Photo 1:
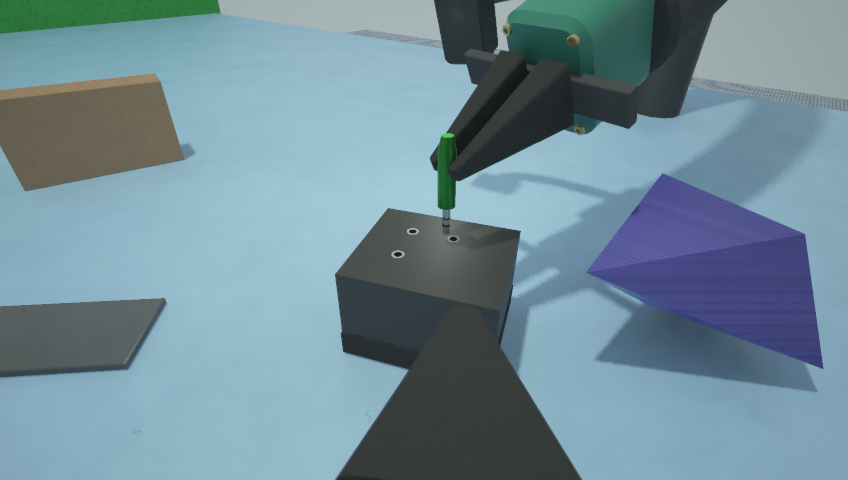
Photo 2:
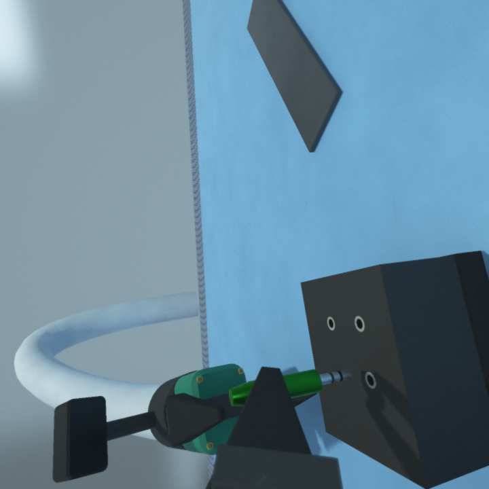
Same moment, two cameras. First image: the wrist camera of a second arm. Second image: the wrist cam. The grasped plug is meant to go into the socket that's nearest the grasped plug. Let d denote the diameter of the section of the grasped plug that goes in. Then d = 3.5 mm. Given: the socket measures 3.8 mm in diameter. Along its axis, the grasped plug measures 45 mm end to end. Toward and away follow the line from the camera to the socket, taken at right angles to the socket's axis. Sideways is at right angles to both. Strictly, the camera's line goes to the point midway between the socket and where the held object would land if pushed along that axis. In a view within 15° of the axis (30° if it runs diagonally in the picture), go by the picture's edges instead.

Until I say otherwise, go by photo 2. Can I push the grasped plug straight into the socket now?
Not yet. Move the grasped plug 3.6 mm toward the bottom of the picture and 3.5 mm nearer to the camera. Then slide it straight in.
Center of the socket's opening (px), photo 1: (453, 238)
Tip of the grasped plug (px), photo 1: (446, 233)
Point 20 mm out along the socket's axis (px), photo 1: (455, 200)
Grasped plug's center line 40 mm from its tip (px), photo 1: (447, 148)
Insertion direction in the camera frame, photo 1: [-0.01, 0.83, 0.55]
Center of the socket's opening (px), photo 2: (370, 380)
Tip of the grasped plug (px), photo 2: (349, 374)
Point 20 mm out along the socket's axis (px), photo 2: (321, 392)
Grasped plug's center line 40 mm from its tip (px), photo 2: (246, 394)
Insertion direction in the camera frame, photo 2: [0.94, -0.08, 0.32]
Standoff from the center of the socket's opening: 5.2 mm
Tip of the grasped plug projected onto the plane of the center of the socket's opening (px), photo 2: (361, 371)
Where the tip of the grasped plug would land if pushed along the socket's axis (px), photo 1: (445, 242)
